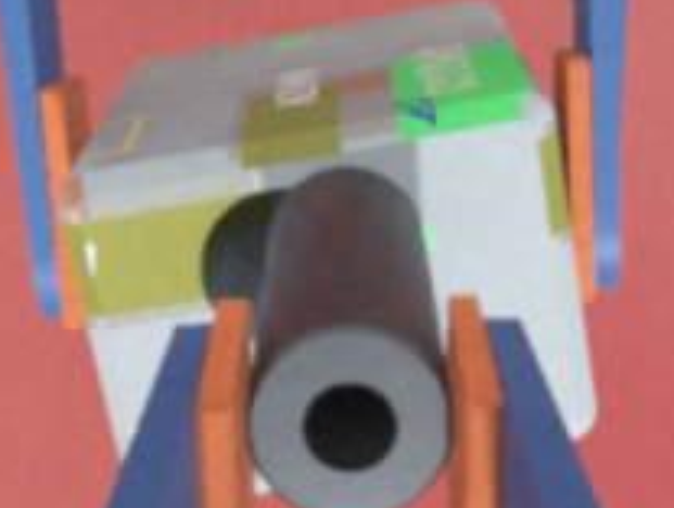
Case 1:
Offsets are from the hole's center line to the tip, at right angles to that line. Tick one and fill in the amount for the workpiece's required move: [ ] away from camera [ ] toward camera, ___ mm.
Away from camera, 3 mm

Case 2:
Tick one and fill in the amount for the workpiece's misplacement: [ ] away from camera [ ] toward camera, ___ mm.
Toward camera, 3 mm

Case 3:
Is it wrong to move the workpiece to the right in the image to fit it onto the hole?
Yes

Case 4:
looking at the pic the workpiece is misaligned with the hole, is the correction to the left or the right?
to the left

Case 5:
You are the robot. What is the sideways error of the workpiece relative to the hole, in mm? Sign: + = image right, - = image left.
+6 mm
